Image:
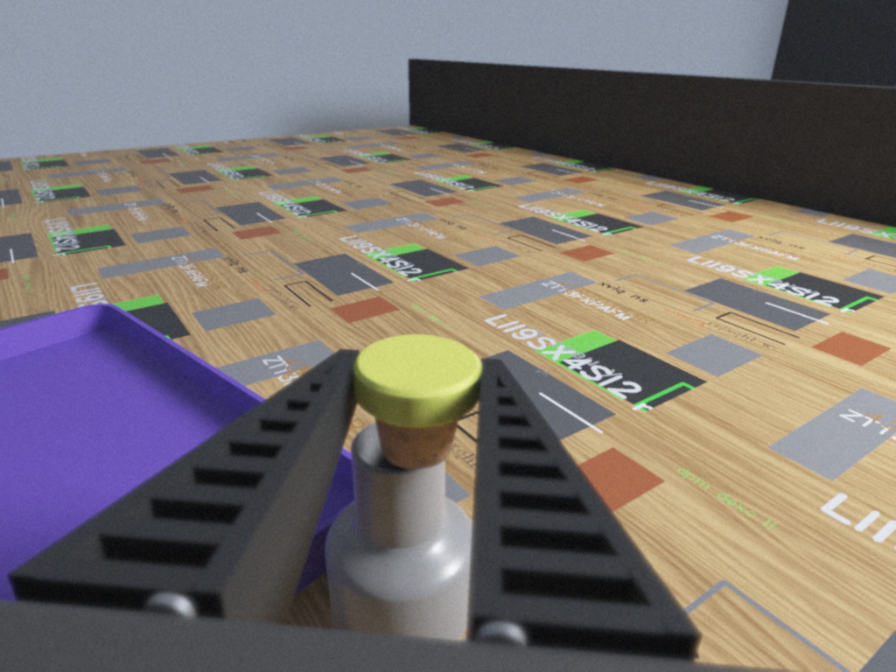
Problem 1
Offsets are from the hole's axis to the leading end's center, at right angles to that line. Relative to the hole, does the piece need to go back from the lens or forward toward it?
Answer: Back from the lens, 6.4 mm.

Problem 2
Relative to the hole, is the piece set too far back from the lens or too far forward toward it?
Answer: Too far forward toward the lens, 6.4 mm.

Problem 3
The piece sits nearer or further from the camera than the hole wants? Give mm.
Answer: Nearer, 6.4 mm.

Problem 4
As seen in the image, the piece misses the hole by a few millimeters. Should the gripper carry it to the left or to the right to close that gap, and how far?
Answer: To the left, 4.4 mm

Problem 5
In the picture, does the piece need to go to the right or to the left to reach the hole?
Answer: It needs to go to the left.

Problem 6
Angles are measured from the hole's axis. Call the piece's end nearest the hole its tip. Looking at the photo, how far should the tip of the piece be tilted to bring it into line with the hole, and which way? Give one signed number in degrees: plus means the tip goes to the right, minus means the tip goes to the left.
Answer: 1.8°
